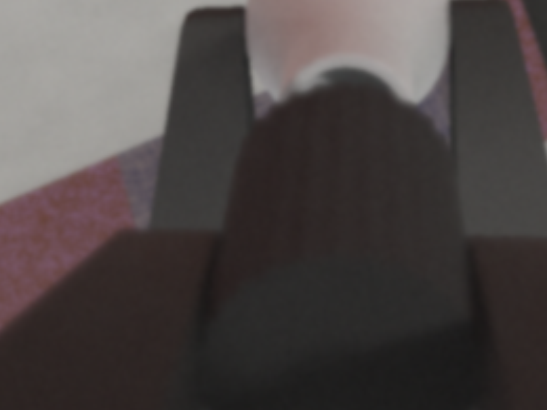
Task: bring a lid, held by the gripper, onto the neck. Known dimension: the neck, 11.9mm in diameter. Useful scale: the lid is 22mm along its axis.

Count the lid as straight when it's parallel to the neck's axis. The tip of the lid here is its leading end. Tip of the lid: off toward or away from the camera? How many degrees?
Toward, 6.4°
